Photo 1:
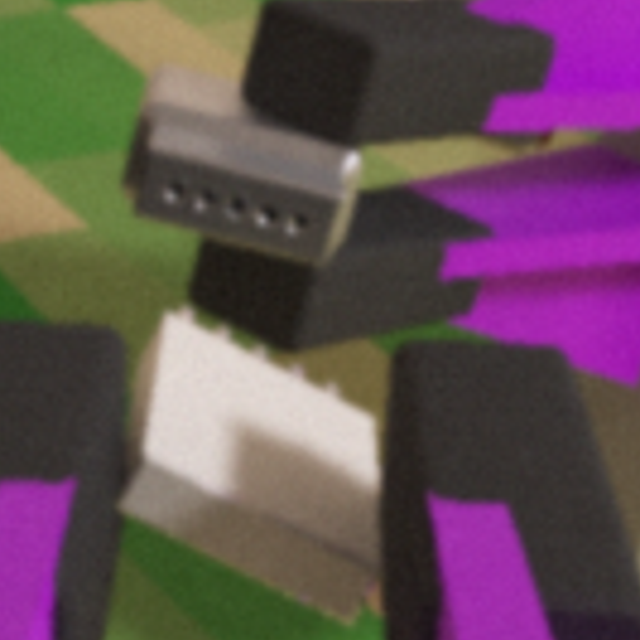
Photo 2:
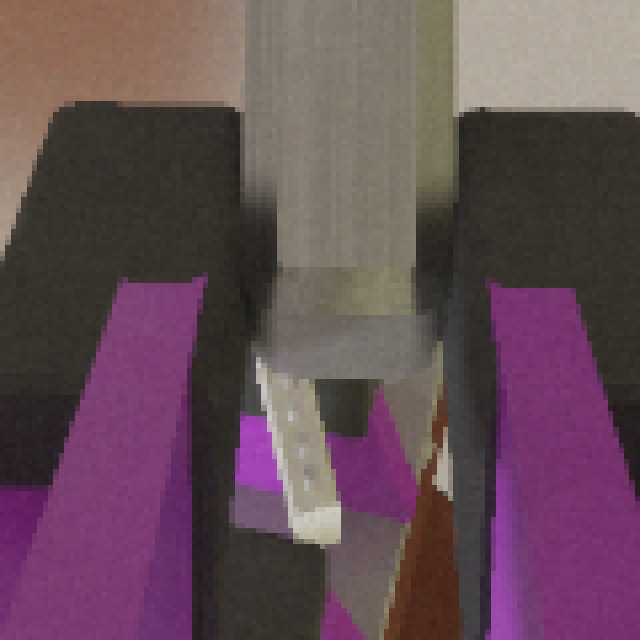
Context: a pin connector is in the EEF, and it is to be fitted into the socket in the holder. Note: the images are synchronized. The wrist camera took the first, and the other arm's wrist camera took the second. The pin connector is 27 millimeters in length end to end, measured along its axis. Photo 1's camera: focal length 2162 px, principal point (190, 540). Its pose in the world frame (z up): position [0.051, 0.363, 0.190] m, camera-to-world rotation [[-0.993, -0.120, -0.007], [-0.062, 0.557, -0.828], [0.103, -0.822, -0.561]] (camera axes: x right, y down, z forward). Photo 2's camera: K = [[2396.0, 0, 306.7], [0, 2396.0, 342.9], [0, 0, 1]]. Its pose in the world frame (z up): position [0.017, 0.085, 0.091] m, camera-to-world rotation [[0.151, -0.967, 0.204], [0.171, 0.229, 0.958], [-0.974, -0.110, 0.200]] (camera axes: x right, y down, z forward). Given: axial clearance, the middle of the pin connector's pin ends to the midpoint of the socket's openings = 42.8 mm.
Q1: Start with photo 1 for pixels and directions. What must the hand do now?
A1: Roll the pin connector 14° counterclockwise, as seen from its rear end. Shift the pin connector 2.0 mm left and 3.2 mm away from the camera. Then guide it straight in.
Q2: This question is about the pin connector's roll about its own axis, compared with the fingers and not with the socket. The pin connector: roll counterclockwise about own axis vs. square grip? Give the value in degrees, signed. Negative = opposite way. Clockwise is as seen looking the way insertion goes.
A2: -26
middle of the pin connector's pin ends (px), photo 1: (258, 354)
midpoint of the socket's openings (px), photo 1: (238, 206)
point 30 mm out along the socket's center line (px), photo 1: (227, 331)
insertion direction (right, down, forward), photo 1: [0.04, -0.42, 0.91]
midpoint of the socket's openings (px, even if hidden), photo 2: (347, 228)
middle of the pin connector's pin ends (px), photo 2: (294, 403)
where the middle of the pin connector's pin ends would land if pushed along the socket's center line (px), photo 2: (279, 253)
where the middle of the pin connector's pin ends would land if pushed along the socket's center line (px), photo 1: (266, 169)
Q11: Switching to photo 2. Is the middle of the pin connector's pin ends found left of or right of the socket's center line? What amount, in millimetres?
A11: 3.5 mm left
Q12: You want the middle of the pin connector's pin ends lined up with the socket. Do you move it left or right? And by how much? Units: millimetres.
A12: 3.5 mm right
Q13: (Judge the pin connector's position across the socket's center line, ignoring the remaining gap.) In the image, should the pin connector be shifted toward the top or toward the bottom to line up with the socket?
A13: Toward the top
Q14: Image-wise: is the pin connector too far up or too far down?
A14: Too far down
